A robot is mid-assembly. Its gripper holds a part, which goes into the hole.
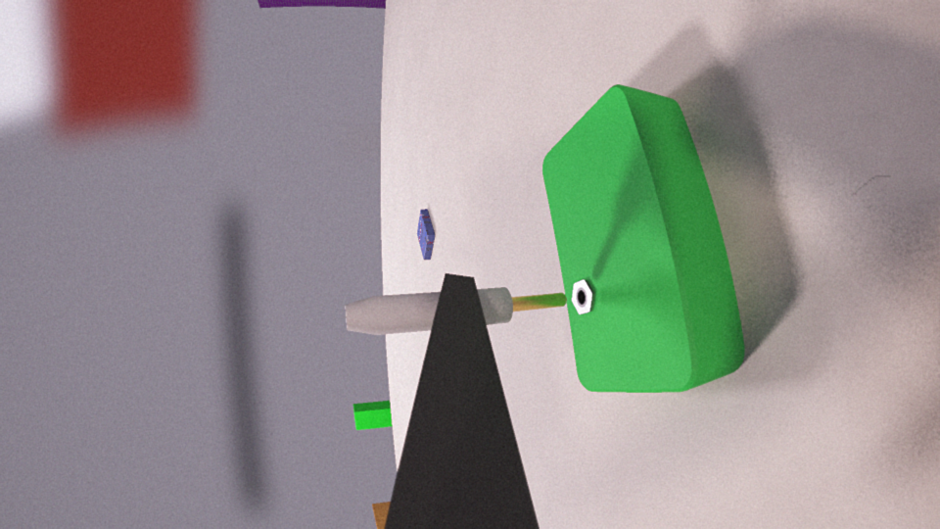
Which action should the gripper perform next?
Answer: It's lined up and straight, so push it straight in.
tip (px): [564, 299]
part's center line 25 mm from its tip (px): [480, 307]
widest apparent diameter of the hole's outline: 15 px
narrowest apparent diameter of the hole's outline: 8 px
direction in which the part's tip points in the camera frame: [0.95, -0.05, 0.32]
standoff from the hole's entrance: 0.59 cm
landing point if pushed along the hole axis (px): [581, 297]
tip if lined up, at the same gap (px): [564, 299]
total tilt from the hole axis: 0 degrees
